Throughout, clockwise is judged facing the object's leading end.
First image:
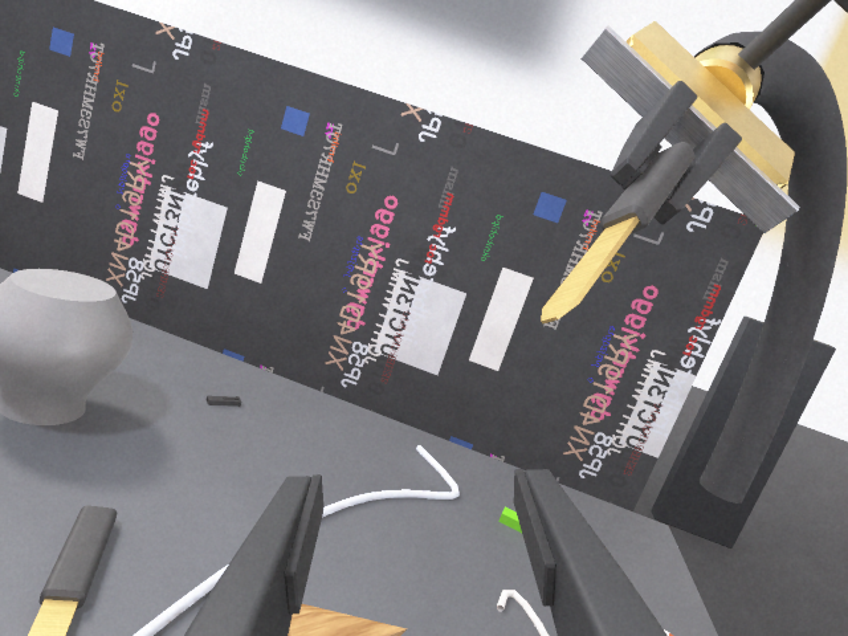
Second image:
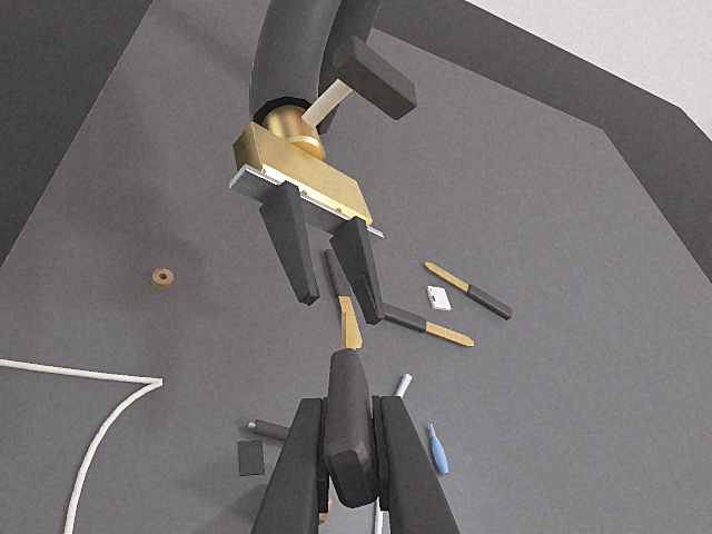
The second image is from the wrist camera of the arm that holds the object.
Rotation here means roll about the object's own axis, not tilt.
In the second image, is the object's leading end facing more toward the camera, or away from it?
Away
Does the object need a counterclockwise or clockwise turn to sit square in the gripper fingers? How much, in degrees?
Counterclockwise, 17°
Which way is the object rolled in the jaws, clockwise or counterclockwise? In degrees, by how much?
Clockwise, 17°
